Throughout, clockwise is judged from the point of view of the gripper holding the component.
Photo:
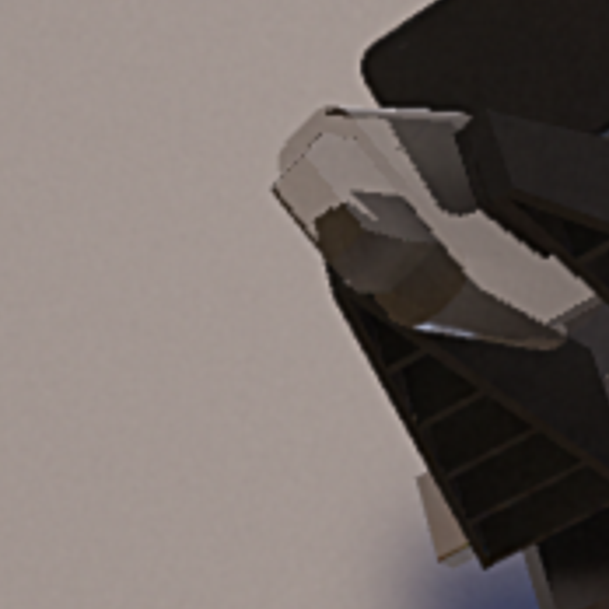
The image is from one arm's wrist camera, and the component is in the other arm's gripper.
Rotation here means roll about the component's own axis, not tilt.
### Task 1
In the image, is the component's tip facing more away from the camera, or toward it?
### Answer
Toward
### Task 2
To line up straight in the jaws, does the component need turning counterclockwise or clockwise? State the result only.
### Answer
Counterclockwise
